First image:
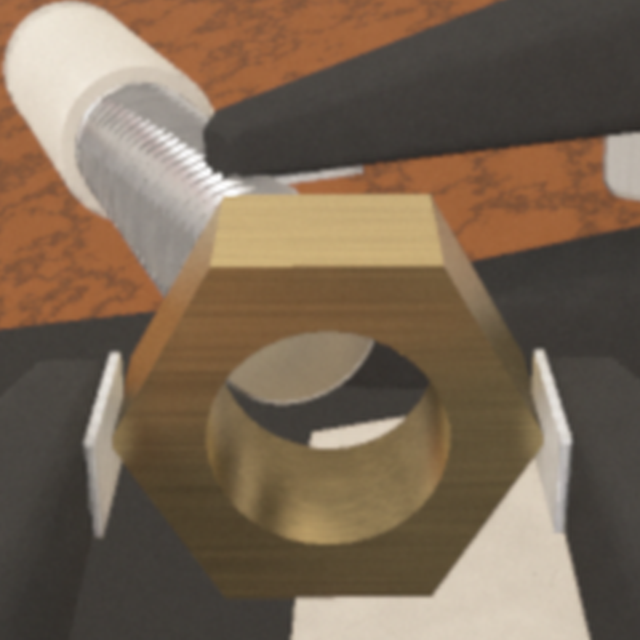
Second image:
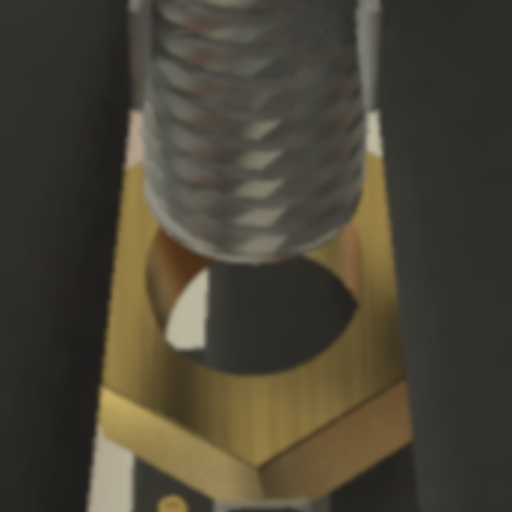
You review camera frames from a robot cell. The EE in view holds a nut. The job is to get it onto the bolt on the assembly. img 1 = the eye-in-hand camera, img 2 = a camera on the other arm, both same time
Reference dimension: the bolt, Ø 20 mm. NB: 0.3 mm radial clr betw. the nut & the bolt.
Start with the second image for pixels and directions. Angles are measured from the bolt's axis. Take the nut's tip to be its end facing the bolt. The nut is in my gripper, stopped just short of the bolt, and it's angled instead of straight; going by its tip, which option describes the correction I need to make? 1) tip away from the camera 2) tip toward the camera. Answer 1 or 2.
1
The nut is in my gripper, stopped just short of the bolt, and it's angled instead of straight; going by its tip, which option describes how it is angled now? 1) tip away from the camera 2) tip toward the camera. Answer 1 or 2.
2
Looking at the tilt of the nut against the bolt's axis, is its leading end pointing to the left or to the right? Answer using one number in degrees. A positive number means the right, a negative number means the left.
-4
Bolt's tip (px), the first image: [294, 318]
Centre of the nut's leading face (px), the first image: [327, 354]
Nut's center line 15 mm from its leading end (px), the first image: [328, 430]
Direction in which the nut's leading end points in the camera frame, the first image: [-0.01, -0.47, 0.88]
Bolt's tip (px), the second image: [254, 186]
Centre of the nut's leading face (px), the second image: [254, 269]
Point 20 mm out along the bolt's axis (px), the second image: [254, 339]
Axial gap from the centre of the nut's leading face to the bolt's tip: 10 mm
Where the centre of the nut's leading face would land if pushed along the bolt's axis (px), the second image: [254, 187]
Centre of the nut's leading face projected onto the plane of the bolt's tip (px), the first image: [295, 318]
